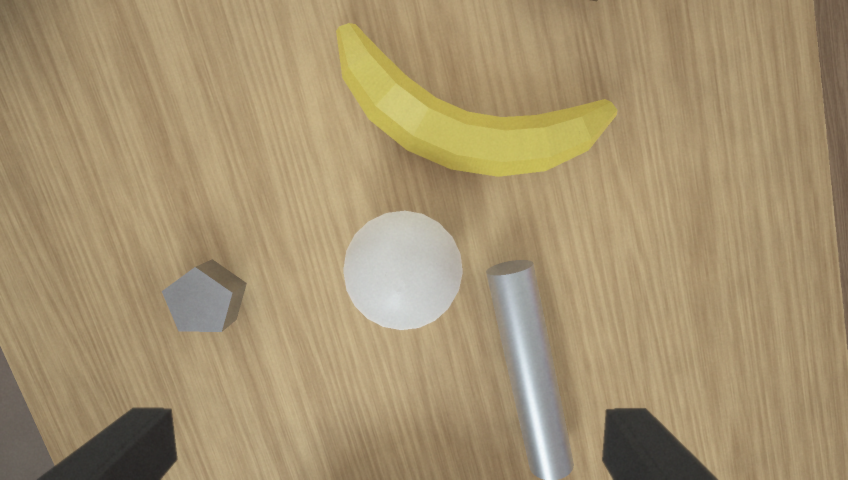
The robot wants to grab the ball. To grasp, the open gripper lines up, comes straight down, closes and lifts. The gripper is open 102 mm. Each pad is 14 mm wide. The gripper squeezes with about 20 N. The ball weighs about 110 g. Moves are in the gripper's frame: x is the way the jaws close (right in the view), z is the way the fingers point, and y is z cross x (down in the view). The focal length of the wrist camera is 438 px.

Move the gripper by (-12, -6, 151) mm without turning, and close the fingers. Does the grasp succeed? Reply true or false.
true

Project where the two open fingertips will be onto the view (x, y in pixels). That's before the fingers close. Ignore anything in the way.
(302, 264) and (479, 263)

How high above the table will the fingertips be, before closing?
42 mm

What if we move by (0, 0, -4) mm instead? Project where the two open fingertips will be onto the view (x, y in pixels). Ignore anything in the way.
(165, 444) and (609, 445)

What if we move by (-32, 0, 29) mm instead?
(128, 374) and (461, 374)

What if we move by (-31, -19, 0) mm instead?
(35, 358) and (473, 358)

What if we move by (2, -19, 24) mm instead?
(223, 322) and (581, 321)
